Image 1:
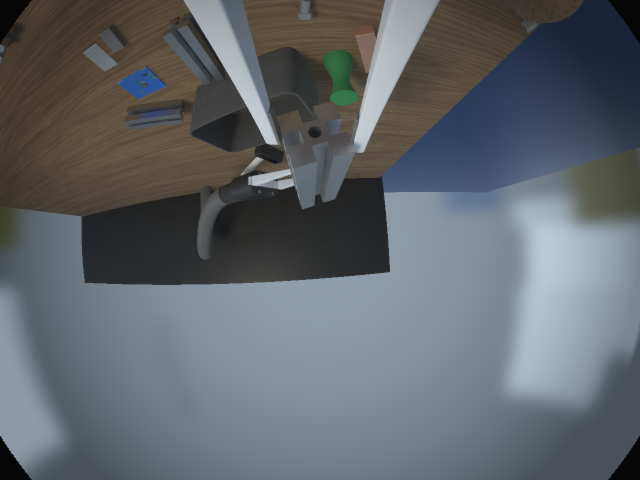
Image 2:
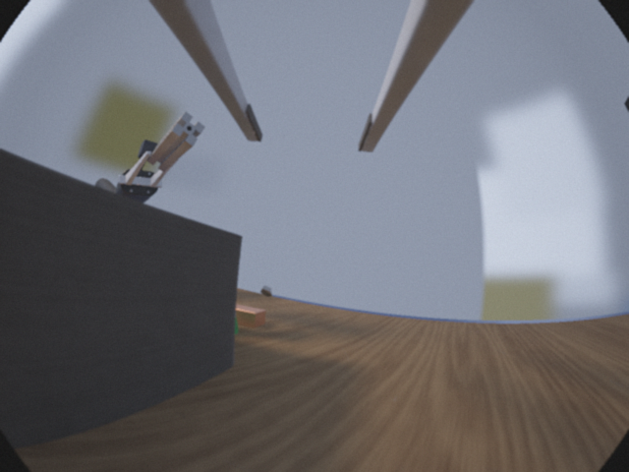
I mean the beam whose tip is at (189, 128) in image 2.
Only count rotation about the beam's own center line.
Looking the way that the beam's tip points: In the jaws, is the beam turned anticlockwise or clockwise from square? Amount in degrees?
25 degrees anticlockwise
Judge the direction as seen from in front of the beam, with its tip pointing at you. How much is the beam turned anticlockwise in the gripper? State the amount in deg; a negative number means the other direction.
-25
